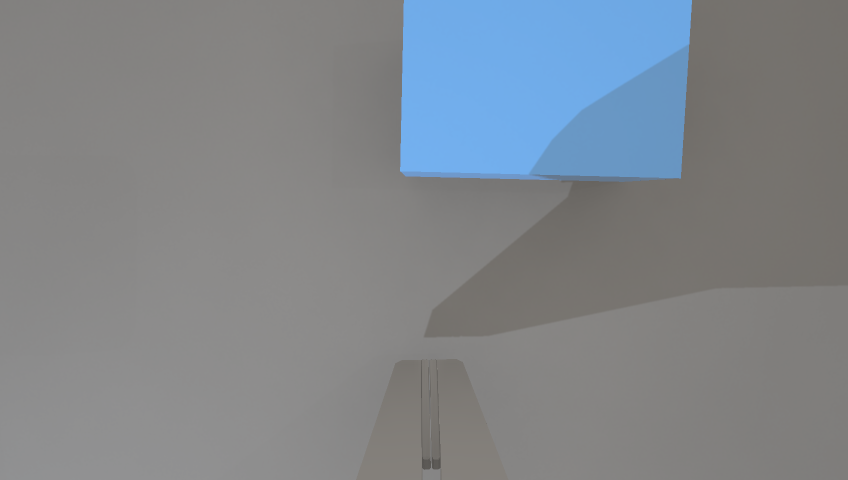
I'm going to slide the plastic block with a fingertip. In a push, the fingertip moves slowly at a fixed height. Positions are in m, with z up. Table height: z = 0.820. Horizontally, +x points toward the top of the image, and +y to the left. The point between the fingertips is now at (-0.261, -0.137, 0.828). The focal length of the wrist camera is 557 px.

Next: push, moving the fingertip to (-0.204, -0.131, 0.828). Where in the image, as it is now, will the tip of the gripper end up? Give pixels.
(406, 134)

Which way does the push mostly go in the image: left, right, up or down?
up

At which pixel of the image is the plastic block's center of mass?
(528, 100)

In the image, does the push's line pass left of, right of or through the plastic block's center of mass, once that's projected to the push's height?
Left of it

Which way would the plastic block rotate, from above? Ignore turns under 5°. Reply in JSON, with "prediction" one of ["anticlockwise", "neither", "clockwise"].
{"prediction": "clockwise"}
